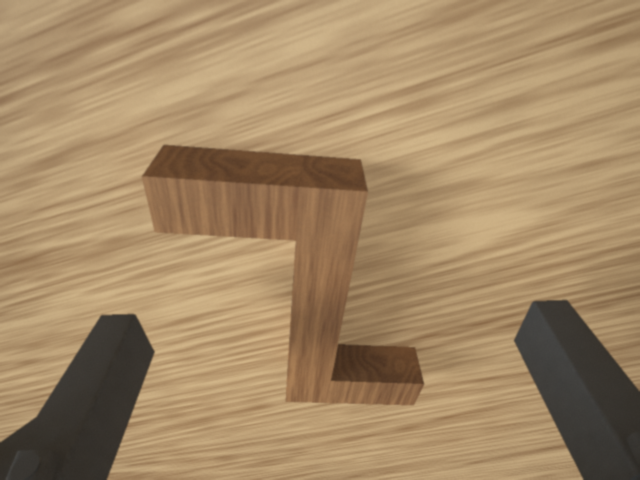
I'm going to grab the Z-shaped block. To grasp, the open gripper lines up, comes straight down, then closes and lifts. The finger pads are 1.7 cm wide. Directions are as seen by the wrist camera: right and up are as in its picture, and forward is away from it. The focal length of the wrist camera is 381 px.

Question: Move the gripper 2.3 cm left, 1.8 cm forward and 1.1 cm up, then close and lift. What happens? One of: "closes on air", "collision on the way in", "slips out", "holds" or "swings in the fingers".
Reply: holds

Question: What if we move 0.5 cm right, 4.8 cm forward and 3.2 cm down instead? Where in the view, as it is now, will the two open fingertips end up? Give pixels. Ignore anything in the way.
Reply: (212, 384) and (470, 376)

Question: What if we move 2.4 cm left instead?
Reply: (58, 334) and (434, 322)

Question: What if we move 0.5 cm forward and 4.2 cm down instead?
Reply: (154, 477) and (512, 466)

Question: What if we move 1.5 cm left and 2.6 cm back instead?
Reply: (17, 365) and (517, 349)

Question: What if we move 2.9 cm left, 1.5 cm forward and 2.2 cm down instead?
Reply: (76, 391) and (405, 380)

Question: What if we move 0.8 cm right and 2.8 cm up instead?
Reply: (174, 232) and (550, 219)

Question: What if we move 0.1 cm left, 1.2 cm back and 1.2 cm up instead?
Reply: (120, 295) and (545, 282)
